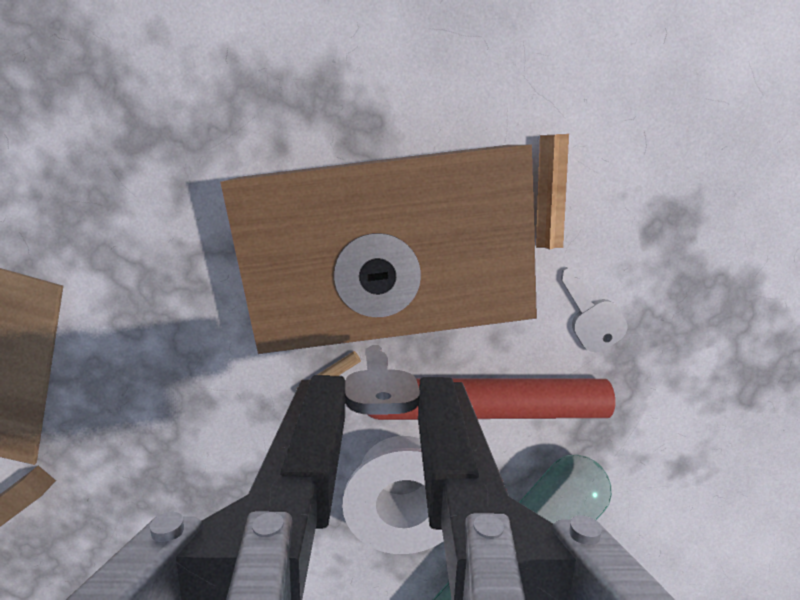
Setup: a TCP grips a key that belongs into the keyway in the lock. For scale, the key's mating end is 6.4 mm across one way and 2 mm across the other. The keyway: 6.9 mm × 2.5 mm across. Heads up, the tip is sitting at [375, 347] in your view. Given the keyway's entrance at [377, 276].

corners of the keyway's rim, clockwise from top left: [366, 274], [387, 271], [388, 278], [367, 281]
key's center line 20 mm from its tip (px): [379, 375]
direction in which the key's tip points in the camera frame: [-0.10, -0.30, 0.95]

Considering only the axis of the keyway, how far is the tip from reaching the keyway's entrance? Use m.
Can't tell exactly when looking along the axis: probably 0.008 to 0.026 m. A side view would settle it.
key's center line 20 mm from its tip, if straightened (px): [376, 375]
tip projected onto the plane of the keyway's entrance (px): [375, 334]
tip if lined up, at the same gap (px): [378, 286]

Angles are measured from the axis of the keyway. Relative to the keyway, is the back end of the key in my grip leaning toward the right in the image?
Yes

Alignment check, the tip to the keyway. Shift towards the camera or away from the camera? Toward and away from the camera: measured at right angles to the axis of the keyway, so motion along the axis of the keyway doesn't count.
towards

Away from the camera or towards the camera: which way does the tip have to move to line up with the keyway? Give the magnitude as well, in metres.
0.020 m towards

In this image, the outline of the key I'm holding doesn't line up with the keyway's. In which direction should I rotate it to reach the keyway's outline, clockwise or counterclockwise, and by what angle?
Counterclockwise, 8°.
